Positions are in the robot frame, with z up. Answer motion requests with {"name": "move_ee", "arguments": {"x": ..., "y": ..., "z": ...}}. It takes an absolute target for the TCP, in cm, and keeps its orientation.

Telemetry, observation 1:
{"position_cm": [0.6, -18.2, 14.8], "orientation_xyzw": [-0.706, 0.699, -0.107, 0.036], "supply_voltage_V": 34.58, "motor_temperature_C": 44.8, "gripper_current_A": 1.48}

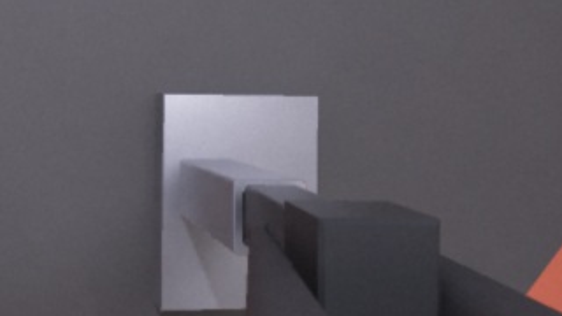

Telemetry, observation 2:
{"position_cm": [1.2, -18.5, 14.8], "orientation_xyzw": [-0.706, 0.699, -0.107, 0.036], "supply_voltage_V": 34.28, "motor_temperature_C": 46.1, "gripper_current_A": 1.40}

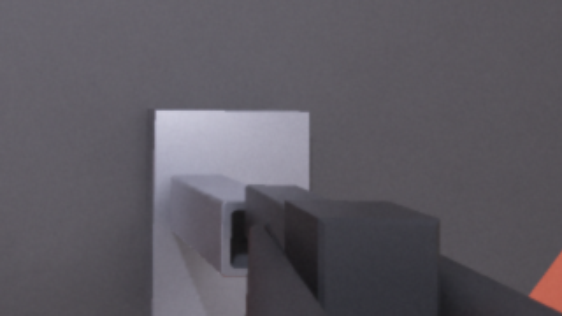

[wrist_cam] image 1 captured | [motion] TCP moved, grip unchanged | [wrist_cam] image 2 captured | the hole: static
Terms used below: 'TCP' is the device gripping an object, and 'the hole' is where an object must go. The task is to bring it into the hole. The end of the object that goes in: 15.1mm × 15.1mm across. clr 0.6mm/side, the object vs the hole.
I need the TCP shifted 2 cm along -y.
{"name": "move_ee", "arguments": {"x": 1.2, "y": -20.5, "z": 14.8}}
